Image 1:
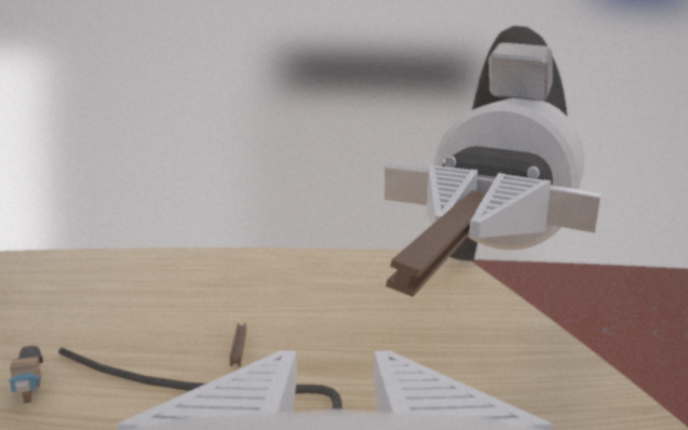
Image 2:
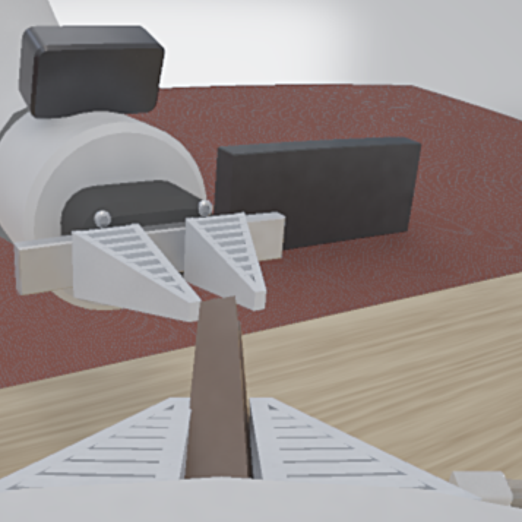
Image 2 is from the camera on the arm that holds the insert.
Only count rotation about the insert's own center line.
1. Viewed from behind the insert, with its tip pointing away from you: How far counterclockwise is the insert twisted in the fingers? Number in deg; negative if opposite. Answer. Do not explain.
11

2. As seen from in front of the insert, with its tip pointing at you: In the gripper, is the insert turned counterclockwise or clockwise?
clockwise

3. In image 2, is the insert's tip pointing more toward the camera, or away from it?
away

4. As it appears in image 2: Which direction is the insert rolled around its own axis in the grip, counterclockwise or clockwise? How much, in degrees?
11° counterclockwise
